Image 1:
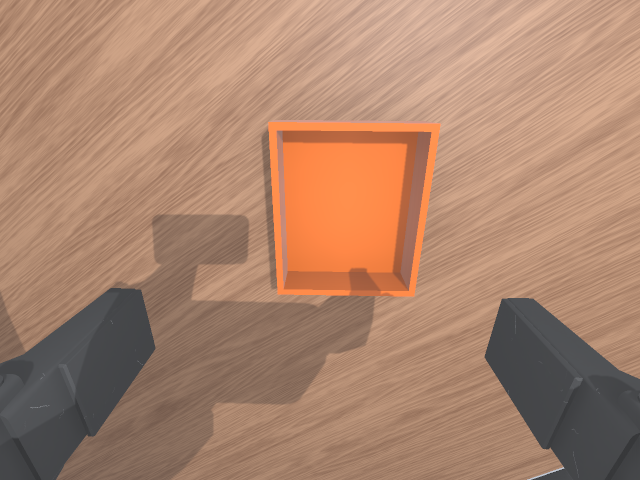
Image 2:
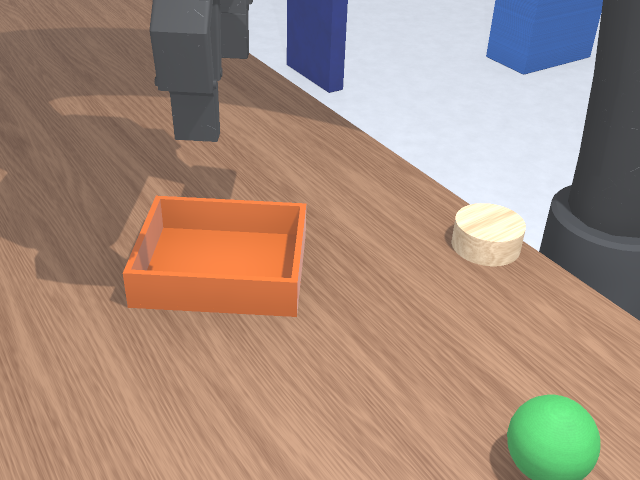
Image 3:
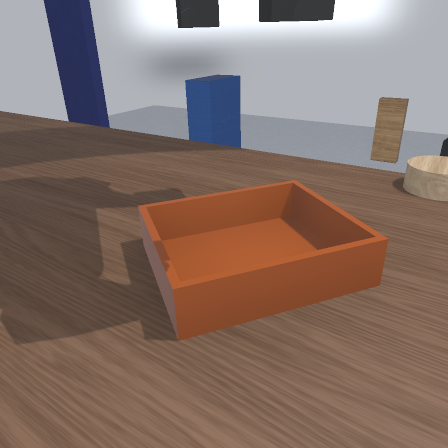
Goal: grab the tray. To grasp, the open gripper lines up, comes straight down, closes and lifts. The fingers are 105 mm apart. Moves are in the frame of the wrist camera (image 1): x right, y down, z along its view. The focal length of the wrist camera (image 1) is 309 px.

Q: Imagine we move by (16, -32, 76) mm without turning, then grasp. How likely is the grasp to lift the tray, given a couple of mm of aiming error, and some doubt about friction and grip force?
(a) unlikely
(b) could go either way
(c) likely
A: a

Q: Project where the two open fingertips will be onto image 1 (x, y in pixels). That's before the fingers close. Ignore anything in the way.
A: (254, 226) and (444, 231)

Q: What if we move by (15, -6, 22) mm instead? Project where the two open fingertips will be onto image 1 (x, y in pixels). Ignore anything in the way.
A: (221, 288) and (499, 294)

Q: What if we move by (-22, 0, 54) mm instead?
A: (165, 291) and (383, 296)

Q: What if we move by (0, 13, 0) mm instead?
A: (149, 361) and (491, 370)
